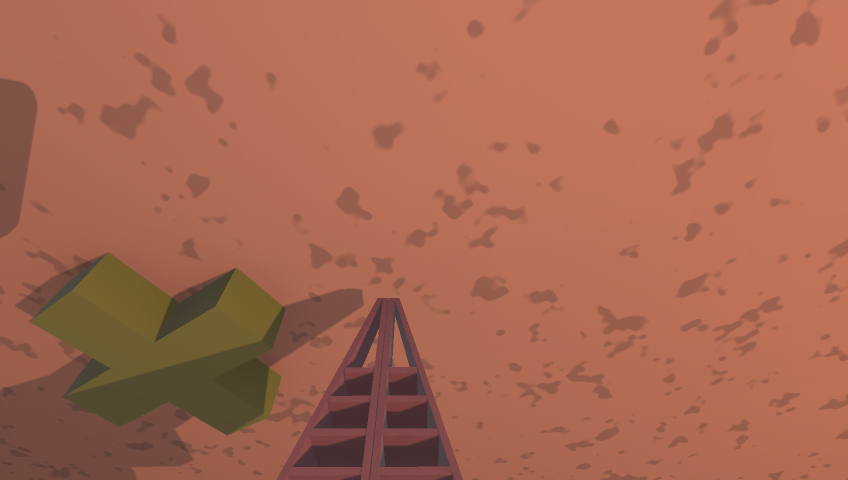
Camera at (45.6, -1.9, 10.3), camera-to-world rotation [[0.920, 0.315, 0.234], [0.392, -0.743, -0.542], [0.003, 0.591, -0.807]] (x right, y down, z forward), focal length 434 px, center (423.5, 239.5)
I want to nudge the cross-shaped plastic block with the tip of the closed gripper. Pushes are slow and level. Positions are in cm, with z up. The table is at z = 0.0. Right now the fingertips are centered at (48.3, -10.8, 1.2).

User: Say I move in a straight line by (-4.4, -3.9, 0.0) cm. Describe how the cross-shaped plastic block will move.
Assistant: It slides along with almost no turn.
